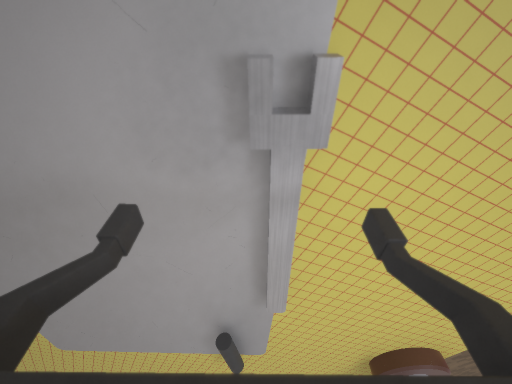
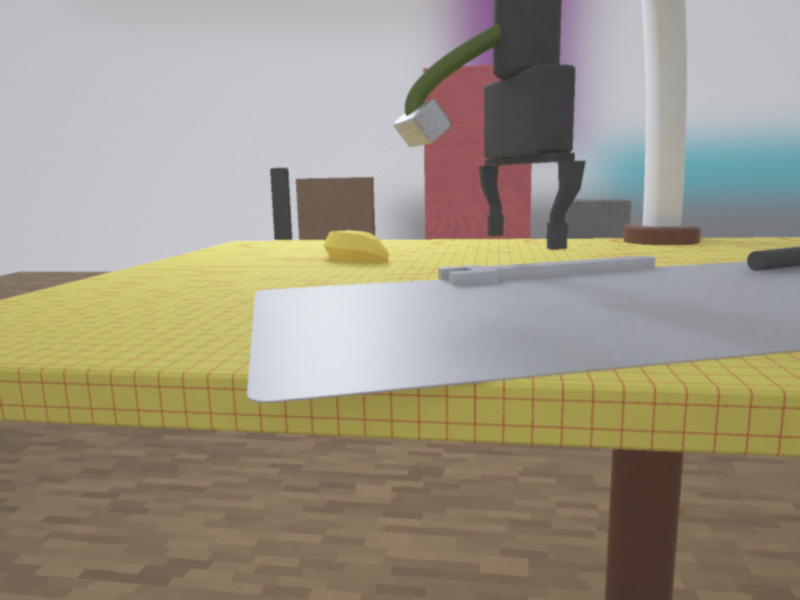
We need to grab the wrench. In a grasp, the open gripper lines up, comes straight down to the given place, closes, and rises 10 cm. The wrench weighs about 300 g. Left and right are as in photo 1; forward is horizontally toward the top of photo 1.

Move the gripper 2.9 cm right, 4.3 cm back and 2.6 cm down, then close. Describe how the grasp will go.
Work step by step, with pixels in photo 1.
Open fingertips: [219, 234] and [376, 236]
Their height above the table: 0.6 cm
Way in: clear.
The fingers overlap it by 0.4 cm from their tips.
Width at the pads: 1.7 cm
Once gripped, the pads press on it about 5° from head-on.
Weight: about 300 g
Center of mass: [282, 220], 1.2 cm horizontally from the middle of where it's gripped
The pads can hold that.
Answer: It's held firmly, and lifts cleanly.
